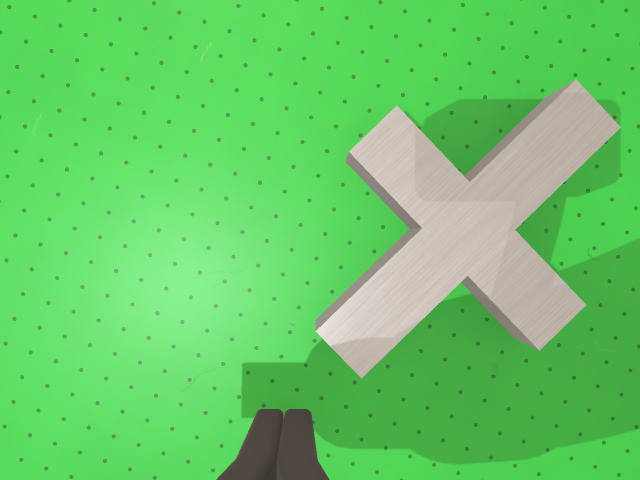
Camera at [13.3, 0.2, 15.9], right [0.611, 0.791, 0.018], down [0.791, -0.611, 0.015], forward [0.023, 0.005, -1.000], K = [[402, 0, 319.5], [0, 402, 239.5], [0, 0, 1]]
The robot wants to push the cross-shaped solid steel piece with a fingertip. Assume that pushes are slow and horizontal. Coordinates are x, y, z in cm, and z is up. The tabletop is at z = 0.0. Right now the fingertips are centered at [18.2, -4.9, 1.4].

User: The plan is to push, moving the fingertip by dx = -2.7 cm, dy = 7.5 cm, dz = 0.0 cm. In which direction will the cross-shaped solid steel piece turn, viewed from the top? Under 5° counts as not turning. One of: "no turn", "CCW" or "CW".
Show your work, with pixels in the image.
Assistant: The push goes from [283, 427] to [402, 240].
In the image, it goes mostly up.
The center of mass is at [459, 229]. Projected to the push's height, it's at [464, 229].
The push's line passes left of the center of mass.
Pushing up, left of the center of mass, turns it clockwise.
Answer: CW
